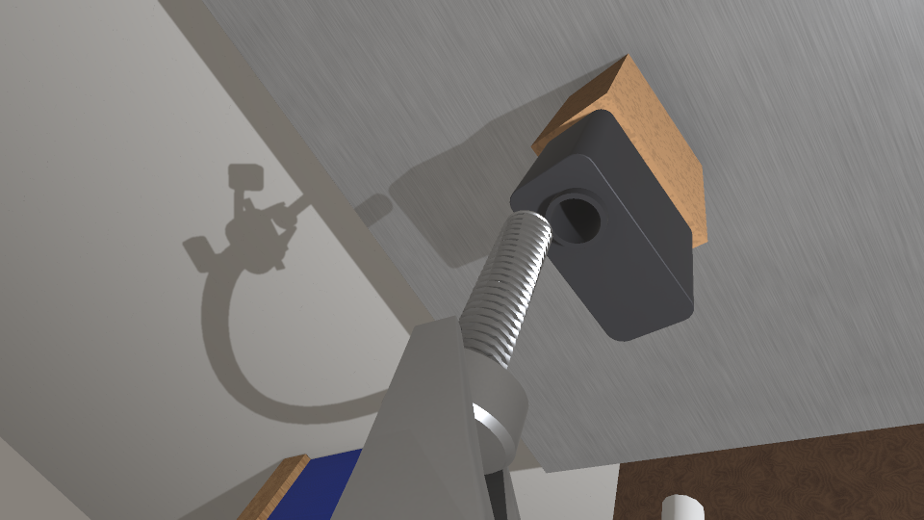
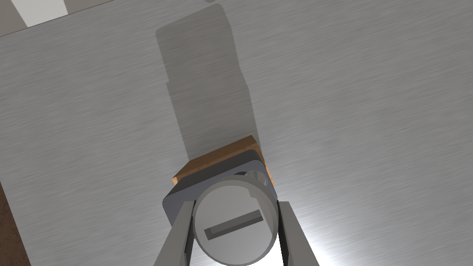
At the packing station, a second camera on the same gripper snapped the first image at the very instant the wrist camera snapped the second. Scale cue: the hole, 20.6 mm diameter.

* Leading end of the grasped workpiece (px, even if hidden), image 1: (528, 229)
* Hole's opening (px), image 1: (575, 221)
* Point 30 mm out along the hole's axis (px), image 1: (561, 257)
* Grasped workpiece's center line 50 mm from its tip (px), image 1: (491, 320)
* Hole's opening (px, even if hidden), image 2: (244, 195)
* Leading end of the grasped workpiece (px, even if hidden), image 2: (255, 183)
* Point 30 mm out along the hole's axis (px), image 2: (246, 207)
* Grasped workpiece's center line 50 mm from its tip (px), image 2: (246, 200)
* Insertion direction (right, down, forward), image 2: [0.00, -0.06, 1.00]
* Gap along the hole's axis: 1.8 cm
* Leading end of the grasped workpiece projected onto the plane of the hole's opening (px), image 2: (253, 178)
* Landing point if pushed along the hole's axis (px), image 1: (539, 211)

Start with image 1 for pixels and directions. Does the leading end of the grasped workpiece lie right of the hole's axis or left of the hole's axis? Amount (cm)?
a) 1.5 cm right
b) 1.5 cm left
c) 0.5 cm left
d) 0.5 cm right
b

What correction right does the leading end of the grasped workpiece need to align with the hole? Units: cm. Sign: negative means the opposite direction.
1.5

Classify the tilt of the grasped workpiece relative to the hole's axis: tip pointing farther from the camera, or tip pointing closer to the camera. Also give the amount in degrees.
Closer, 9°

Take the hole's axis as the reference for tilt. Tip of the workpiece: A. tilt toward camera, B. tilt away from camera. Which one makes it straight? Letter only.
B
